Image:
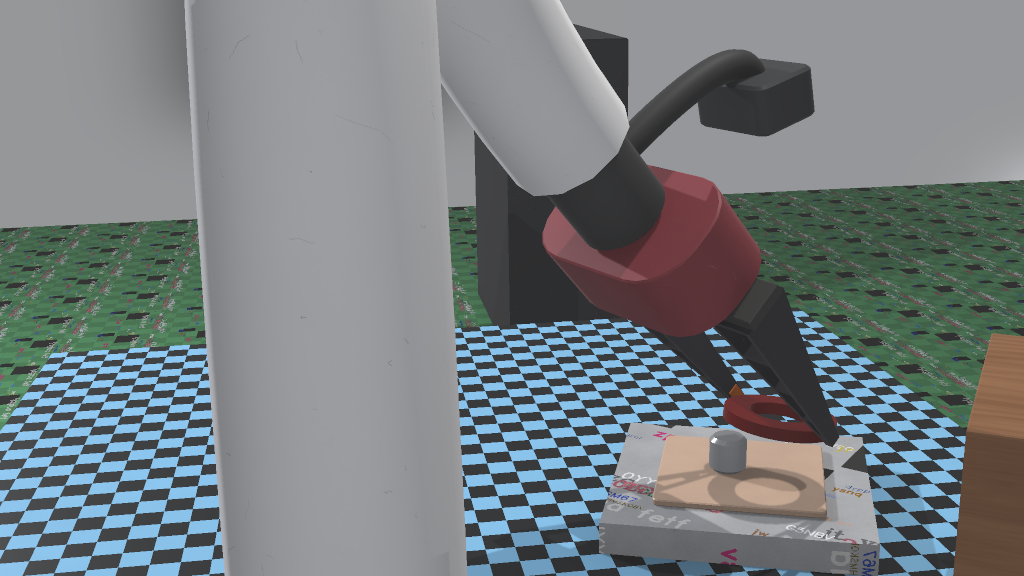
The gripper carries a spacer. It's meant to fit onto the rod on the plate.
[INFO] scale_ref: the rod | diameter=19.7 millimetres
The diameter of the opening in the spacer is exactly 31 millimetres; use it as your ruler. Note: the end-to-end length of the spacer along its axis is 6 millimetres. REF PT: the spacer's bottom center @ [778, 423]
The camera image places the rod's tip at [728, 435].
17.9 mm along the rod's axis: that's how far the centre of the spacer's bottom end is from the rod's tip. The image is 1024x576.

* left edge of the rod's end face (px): [713, 434]
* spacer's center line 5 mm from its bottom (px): [780, 414]
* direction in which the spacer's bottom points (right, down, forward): [-0.11, 0.97, 0.21]
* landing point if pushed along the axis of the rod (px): [777, 456]
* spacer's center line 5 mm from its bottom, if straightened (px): [778, 414]
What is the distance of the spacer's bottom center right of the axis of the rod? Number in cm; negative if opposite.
2.5
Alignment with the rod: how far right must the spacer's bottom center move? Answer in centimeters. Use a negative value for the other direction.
-2.5
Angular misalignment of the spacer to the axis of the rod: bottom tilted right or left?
left
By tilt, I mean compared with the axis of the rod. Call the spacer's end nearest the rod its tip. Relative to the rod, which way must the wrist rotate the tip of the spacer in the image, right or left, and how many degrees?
Right, 6 degrees
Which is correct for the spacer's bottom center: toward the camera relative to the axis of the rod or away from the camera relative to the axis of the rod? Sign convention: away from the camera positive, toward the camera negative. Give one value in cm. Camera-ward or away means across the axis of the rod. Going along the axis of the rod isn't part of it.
-2.4
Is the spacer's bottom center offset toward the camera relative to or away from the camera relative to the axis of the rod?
toward
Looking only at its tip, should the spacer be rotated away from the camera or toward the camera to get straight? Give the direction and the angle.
Away from the camera, 5°
